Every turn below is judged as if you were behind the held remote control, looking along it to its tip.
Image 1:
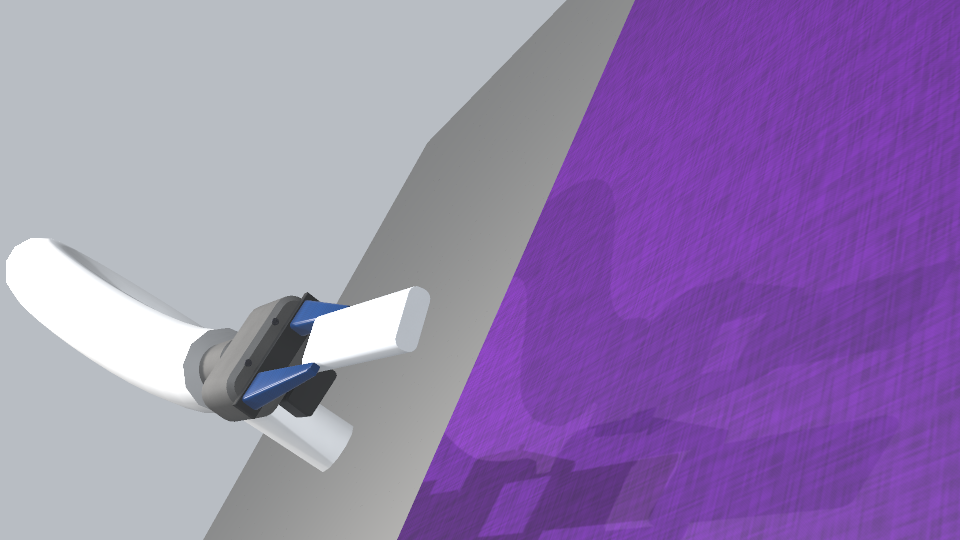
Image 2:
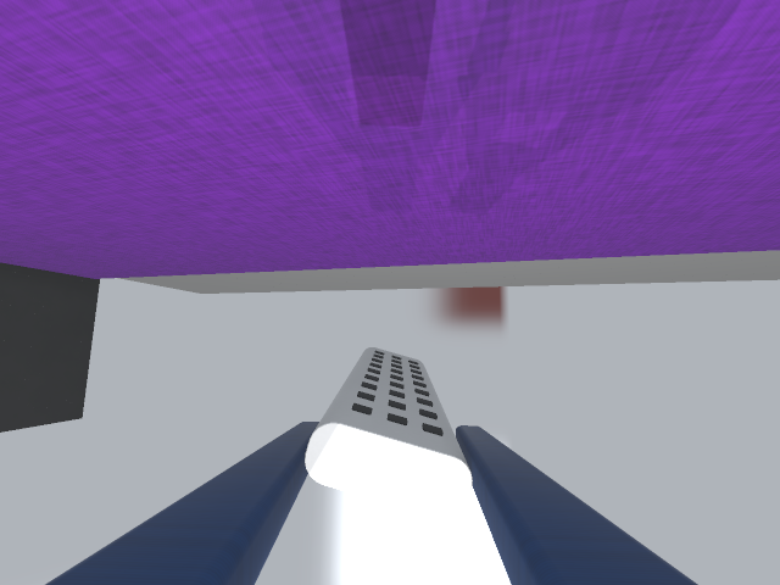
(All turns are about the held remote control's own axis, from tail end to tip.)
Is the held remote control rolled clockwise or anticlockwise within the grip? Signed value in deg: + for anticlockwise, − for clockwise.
-15

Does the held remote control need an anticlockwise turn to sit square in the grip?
Yes

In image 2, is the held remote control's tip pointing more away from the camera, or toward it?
Away
